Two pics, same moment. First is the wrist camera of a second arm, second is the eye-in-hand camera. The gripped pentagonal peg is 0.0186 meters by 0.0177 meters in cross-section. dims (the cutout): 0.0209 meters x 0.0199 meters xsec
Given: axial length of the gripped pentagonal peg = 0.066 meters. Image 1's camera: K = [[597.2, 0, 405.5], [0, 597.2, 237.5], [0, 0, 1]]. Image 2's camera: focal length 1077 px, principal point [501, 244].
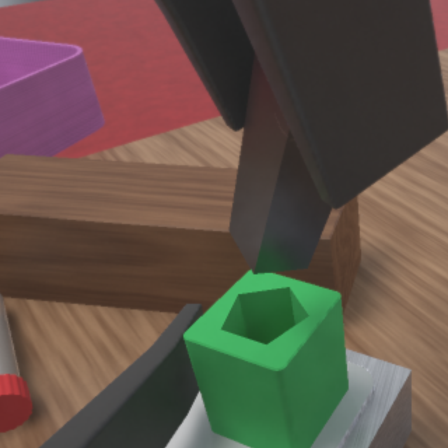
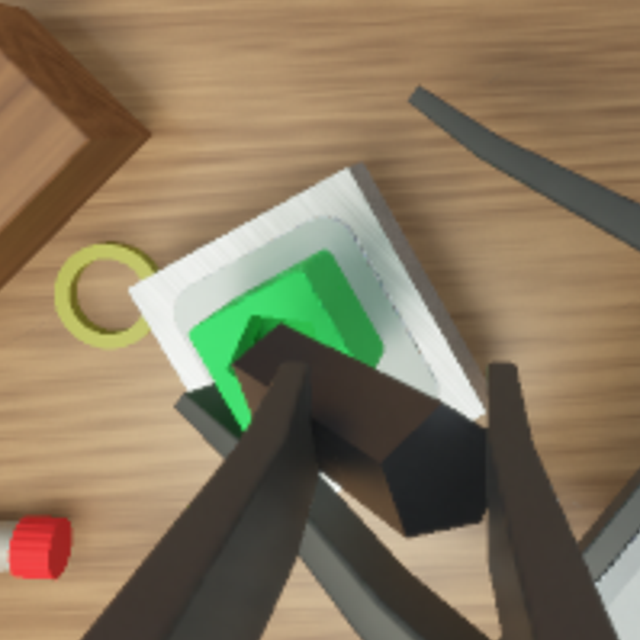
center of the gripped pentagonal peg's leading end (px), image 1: [274, 239]
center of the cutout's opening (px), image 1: [265, 313]
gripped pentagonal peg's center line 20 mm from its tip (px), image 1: [288, 188]
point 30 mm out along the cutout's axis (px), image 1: [245, 209]
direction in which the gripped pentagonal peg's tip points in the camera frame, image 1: [-0.32, 0.48, 0.82]
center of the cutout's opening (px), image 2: [277, 360]
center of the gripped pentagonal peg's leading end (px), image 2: [281, 374]
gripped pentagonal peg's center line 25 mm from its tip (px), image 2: [331, 404]
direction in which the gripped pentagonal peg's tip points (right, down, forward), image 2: [-0.50, -0.10, 0.86]
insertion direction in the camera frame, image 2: [0.00, -0.12, 0.99]
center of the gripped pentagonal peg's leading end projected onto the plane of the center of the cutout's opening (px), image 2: [305, 345]
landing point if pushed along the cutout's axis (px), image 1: [287, 320]
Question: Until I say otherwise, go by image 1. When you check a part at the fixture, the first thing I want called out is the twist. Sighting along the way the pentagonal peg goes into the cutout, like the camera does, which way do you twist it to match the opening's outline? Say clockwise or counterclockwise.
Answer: counterclockwise
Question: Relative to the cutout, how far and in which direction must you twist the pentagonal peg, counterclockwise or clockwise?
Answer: Twist it 29° counterclockwise.
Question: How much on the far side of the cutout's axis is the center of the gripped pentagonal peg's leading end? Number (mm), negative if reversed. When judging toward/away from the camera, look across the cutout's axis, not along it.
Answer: -4.3
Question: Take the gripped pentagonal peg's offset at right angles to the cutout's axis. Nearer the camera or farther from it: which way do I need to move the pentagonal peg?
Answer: Farther from it.
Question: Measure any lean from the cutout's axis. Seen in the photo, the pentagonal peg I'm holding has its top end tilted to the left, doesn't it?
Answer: No
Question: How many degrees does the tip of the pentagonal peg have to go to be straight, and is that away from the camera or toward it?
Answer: 28°, toward the camera
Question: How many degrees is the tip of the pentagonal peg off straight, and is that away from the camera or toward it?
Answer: 28°, away from the camera
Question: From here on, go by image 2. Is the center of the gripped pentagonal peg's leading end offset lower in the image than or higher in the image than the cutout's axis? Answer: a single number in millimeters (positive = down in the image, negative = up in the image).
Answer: -3.1
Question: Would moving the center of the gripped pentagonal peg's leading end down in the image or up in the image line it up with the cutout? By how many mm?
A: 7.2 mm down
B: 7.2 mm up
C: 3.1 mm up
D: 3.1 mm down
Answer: D
